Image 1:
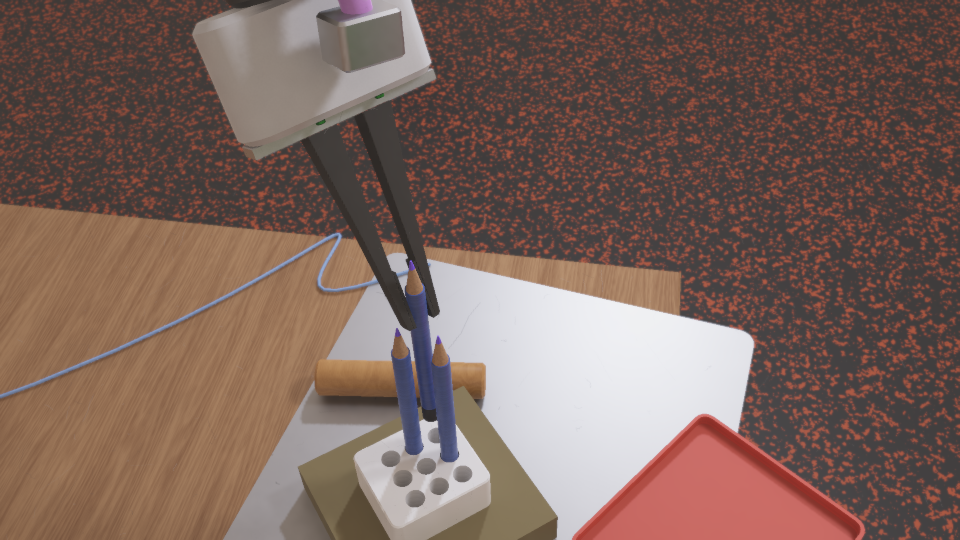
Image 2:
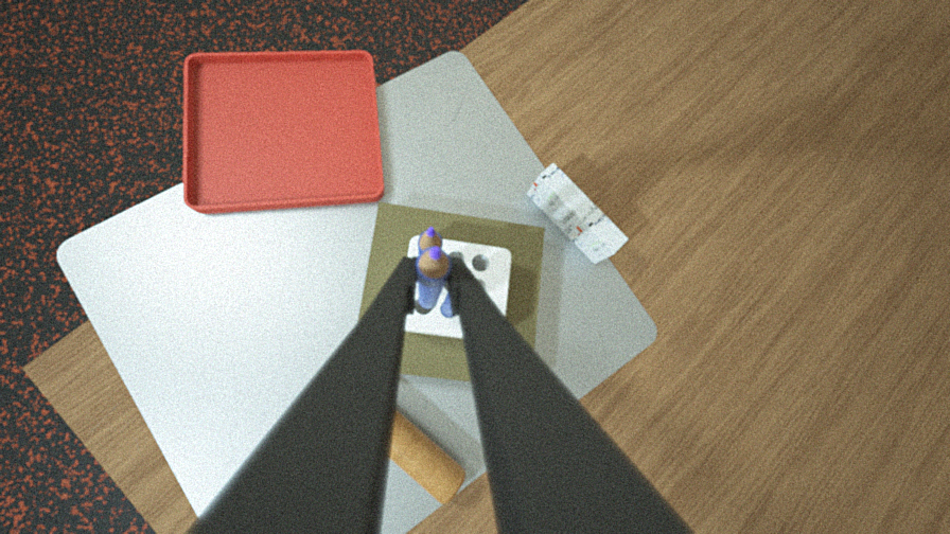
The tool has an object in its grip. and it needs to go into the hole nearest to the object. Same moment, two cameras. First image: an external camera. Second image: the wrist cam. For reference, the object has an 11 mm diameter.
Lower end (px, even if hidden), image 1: (431,415)
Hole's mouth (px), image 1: (437,435)
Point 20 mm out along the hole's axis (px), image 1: (435,417)
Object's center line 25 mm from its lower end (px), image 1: (428,391)
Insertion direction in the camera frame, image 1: [0.03, 0.69, 0.72]
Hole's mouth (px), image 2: (423,305)
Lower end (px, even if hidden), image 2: (427,301)
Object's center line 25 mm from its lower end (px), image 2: (428,296)
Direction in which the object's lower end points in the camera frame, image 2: [-0.13, 0.18, 0.97]
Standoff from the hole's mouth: 24.0 mm
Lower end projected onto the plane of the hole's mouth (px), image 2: (427,305)
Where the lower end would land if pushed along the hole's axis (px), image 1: (434,437)

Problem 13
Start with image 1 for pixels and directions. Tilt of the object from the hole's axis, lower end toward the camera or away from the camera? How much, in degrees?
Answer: Toward, 1°

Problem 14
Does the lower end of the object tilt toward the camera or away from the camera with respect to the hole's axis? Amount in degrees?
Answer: Toward, 1°

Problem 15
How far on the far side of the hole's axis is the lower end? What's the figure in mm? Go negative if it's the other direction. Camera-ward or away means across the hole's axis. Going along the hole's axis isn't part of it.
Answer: -1.2

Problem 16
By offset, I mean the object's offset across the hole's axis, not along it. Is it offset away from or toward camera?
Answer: Toward
